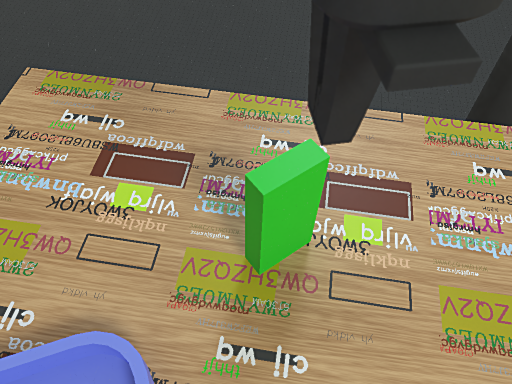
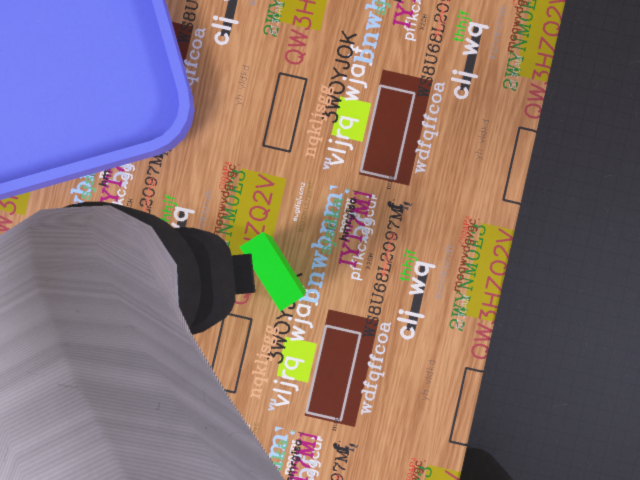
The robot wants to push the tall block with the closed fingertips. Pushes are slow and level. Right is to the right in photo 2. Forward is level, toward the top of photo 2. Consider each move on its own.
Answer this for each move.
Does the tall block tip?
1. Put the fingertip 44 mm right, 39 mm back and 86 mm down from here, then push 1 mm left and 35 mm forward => Yes
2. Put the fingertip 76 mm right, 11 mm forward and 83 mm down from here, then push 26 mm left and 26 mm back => Yes
